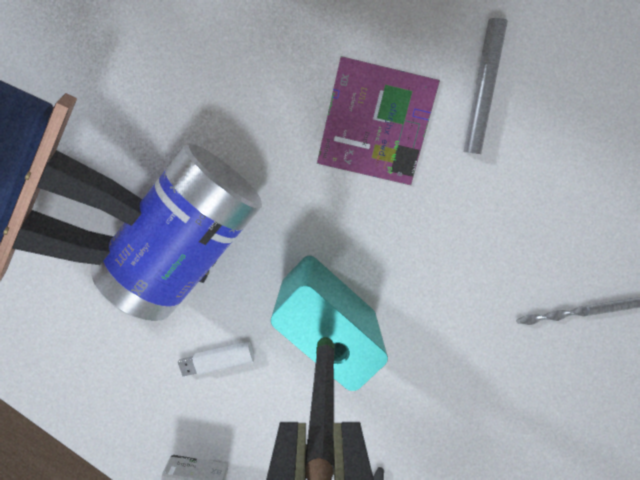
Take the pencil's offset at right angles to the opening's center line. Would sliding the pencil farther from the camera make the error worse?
No

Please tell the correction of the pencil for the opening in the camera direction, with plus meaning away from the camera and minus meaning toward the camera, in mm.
+8.9 mm

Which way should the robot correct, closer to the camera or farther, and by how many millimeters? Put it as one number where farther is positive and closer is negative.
+8.9 mm

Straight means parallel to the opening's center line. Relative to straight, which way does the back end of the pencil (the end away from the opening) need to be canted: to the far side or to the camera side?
Far side

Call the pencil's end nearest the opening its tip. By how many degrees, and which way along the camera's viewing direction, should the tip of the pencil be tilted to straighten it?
7.6° toward the camera

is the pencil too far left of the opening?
yes

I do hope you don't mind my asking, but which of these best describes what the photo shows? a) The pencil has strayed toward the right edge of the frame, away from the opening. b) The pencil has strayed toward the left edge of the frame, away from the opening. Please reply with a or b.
b
